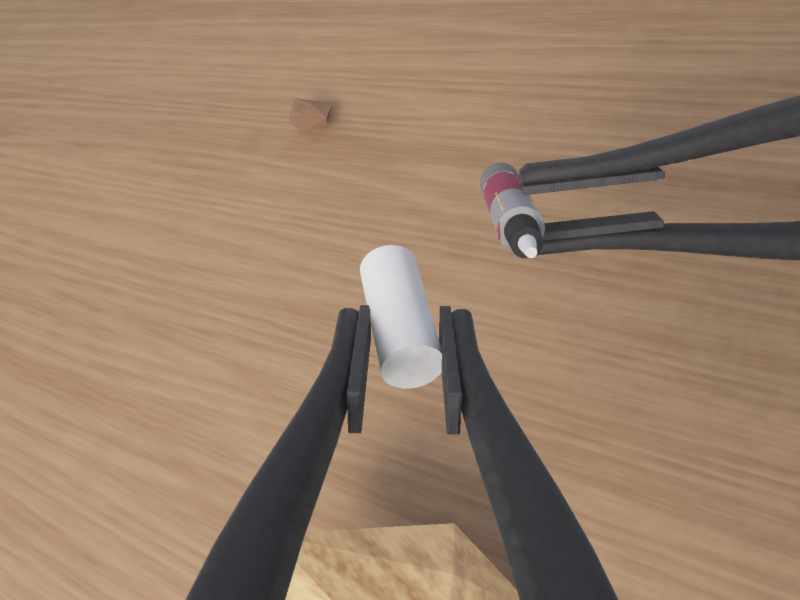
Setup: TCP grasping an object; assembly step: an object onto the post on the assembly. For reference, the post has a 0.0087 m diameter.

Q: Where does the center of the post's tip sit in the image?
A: [531, 252]
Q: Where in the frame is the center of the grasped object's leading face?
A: [387, 266]
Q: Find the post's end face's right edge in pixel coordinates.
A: [536, 251]
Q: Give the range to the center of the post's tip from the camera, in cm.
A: 17.4 cm
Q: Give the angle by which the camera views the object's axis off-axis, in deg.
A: 42
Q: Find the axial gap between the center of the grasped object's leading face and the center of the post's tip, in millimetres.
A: 5
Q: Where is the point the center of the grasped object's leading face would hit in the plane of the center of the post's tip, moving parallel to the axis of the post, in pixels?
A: [388, 258]
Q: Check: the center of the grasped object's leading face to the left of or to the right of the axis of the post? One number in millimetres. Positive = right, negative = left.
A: -33
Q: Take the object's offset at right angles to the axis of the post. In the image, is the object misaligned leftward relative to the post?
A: Yes
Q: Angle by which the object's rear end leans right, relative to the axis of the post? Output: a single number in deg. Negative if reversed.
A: 6
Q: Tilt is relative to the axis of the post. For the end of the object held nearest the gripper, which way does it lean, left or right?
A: right
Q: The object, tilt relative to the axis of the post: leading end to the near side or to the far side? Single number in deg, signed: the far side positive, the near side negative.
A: -22
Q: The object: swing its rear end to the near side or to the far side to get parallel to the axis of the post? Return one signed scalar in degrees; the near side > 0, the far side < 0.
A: 22
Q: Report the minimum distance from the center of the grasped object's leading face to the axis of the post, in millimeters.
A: 33
